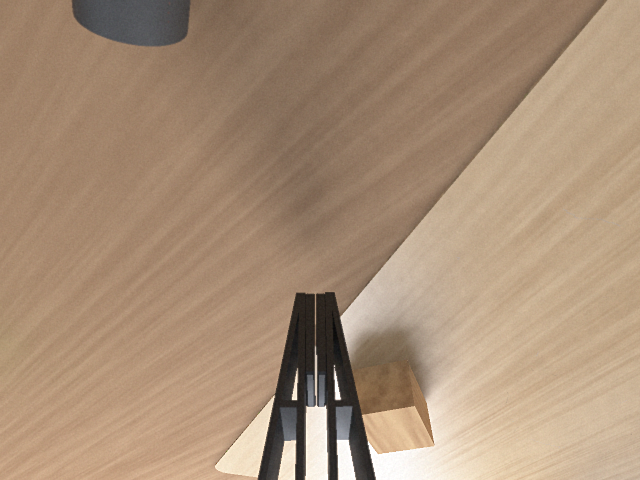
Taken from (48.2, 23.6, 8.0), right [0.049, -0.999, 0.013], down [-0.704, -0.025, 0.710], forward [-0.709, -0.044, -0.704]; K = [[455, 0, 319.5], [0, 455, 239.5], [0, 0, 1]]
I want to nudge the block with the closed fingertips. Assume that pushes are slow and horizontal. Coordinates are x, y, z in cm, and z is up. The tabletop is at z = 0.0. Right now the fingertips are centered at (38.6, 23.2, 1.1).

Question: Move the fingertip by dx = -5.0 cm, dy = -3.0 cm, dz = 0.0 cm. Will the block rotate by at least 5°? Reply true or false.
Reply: true

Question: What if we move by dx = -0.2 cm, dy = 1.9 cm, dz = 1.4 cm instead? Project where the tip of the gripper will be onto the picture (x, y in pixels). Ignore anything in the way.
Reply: (233, 362)
